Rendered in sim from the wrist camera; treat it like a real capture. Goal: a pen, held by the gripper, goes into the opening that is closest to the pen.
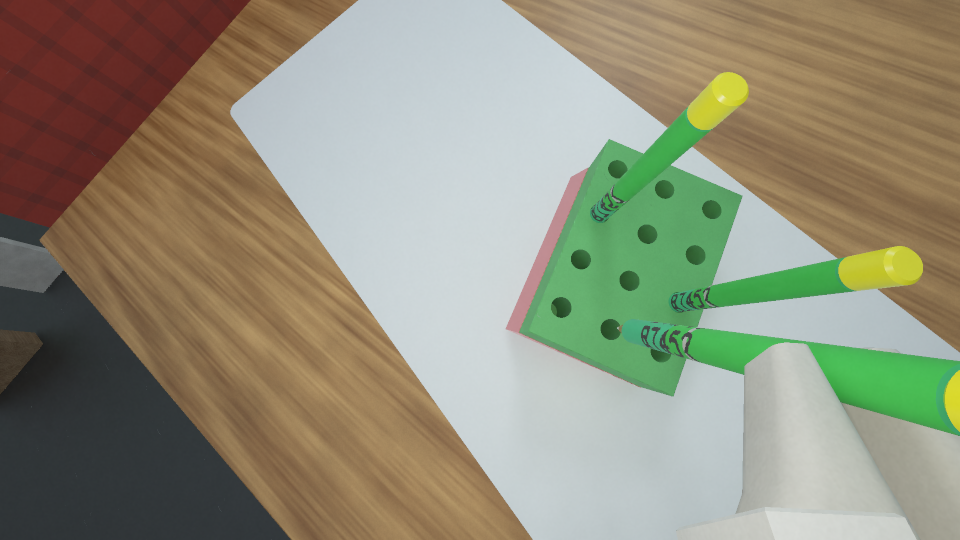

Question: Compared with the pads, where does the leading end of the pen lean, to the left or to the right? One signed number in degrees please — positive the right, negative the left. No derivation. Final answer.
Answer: 0
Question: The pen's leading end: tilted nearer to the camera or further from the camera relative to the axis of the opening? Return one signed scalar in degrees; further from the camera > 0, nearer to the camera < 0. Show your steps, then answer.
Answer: Leading end at (618, 328)
50 mm back along its center line: (675, 339)
If it were straight, that would be at (675, 324)
The difference has a component of 2.4 px nearer to the camera
At about 3.1 px/mm, that's 2.4 / 3.1 = 0.8 mm
Its back end leans asin(0.8 / 50) = 1° that way, so its leading end points further from the camera
So: 1
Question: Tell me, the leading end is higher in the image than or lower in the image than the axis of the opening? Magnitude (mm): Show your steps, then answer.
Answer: Leading end at (618, 328), opening at (610, 329)
Gap along the axis ≈ 20.0 mm
Pushed straight in, it lands at (603, 328)
Its miss has a component of 1.0 px toward the top of the picture
Scale that way ≈ 2.07 px/mm
Offset = 1.0 / 2.07 = 0.5 mm
So: 0.5 mm higher
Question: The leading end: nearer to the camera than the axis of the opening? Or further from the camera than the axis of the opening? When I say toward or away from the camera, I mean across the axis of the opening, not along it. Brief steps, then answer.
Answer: Leading end at (618, 328), opening at (610, 329)
Gap along the axis ≈ 20.0 mm
Pushed straight in, it lands at (603, 328)
Its miss has a component of 7.4 px nearer to the camera
Scale that way ≈ 2.02 px/mm
Offset = 7.4 / 2.02 = 3.7 mm
So: Nearer
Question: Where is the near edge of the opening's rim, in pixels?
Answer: (600, 330)
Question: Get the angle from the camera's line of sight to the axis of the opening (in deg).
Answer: 19
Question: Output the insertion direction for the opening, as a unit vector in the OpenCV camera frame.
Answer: [-0.03, 0.16, 0.99]
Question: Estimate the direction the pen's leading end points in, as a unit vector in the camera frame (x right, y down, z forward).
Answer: [-0.02, 0.07, 1.00]
